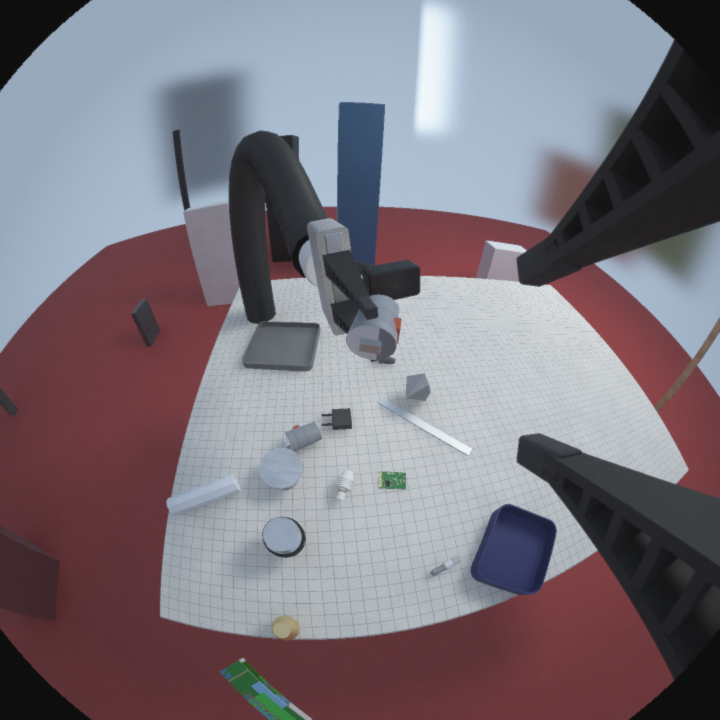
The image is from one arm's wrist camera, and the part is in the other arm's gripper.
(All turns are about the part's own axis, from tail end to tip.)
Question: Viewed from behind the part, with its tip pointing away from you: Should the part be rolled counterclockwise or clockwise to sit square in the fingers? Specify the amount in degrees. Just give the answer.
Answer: 8.4 degrees clockwise
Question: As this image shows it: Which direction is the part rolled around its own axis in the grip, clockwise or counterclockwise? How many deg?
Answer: 8.4 degrees clockwise
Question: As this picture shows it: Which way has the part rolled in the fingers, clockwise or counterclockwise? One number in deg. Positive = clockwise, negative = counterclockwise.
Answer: 8.4
